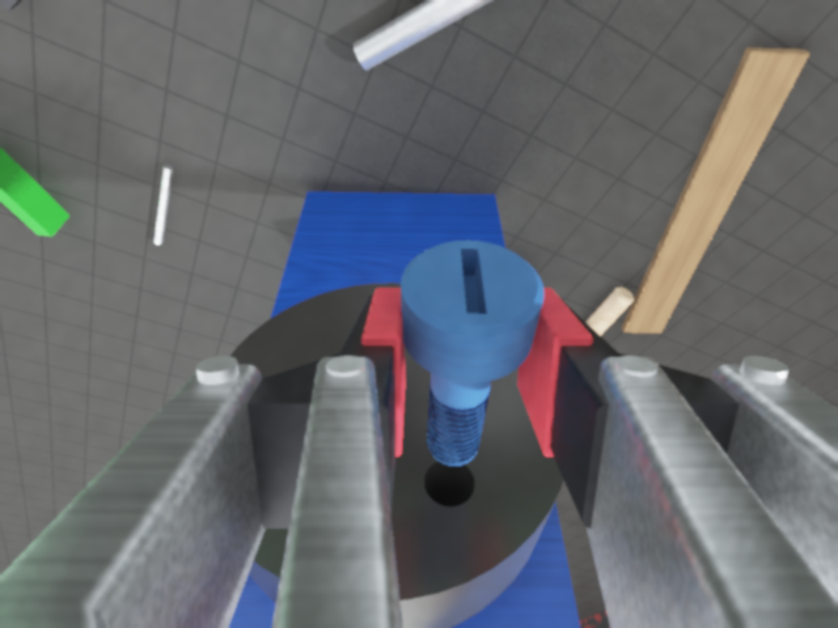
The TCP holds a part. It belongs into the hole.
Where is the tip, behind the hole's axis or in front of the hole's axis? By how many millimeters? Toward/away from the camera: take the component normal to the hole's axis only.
2 mm behind

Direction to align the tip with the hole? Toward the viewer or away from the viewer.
toward

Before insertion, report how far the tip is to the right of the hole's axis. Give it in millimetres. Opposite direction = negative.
0

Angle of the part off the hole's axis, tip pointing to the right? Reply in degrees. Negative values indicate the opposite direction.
0

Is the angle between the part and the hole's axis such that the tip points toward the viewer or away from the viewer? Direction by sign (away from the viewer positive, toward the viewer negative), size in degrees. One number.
0

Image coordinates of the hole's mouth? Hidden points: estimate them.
(449, 482)

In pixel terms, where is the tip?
(452, 443)

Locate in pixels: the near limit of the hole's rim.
(446, 506)

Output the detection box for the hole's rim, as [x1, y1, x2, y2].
[424, 459, 474, 506]

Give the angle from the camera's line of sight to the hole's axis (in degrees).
27

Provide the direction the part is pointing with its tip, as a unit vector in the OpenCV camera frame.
[-0.02, 0.71, 0.70]

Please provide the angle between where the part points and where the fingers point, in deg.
65

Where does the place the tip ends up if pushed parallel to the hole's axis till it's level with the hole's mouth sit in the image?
(449, 474)
